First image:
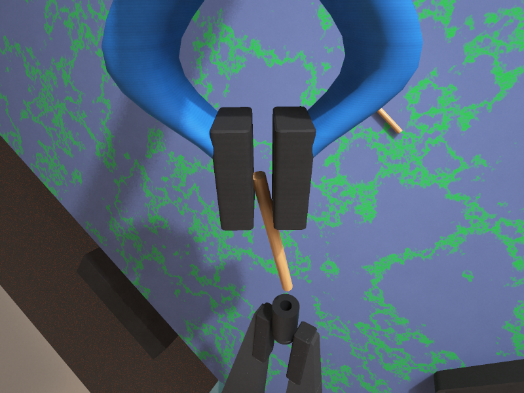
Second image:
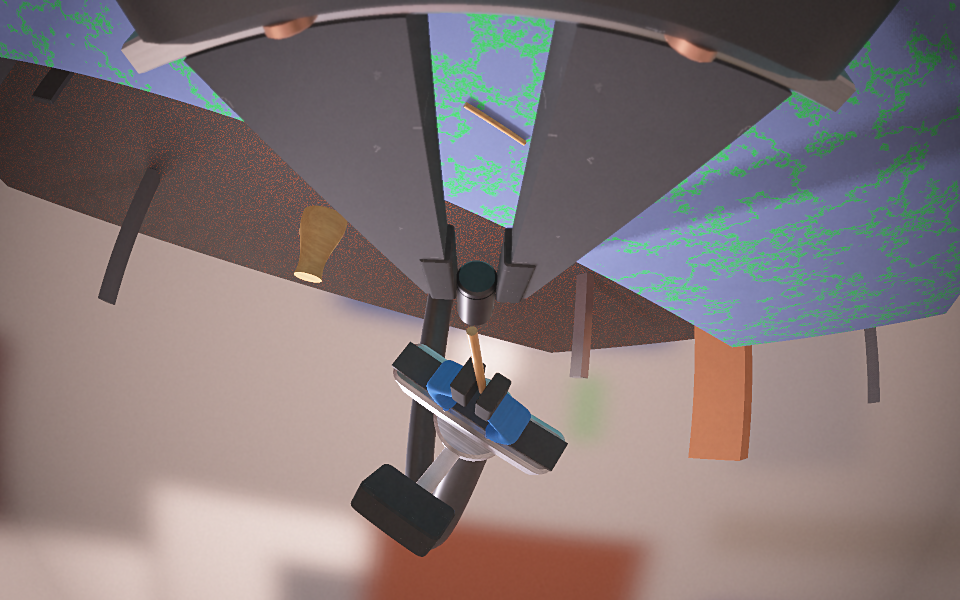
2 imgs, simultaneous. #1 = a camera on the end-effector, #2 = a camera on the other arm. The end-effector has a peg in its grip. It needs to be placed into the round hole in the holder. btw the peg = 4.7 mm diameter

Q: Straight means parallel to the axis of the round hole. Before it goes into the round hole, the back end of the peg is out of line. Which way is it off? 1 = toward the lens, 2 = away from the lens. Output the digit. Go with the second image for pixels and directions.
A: 1
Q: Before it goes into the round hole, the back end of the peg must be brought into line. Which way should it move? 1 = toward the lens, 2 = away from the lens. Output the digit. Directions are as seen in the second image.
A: 2
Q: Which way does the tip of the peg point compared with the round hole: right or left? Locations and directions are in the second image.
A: Left
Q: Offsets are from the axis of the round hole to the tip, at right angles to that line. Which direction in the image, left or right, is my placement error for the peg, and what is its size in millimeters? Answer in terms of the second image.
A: Left, 1.0 mm
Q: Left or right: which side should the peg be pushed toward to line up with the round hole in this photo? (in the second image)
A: right
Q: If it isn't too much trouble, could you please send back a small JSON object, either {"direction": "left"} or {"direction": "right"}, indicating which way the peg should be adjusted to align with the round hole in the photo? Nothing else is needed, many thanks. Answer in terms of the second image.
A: {"direction": "right"}
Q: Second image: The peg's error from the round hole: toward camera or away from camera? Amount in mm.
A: Toward camera, 1.8 mm.
